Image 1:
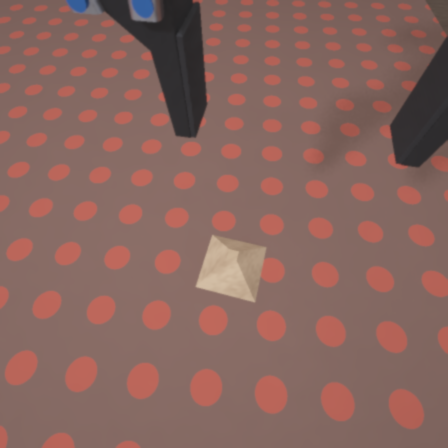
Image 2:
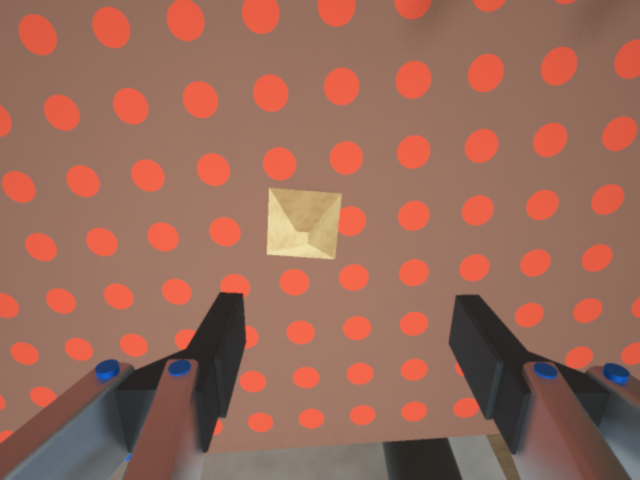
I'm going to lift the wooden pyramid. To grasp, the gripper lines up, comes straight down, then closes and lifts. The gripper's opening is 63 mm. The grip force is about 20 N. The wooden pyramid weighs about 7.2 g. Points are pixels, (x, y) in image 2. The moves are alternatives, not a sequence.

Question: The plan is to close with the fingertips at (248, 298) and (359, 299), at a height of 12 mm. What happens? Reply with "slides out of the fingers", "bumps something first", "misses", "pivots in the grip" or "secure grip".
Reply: misses

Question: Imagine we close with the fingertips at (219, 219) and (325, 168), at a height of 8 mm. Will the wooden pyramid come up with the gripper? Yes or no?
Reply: No
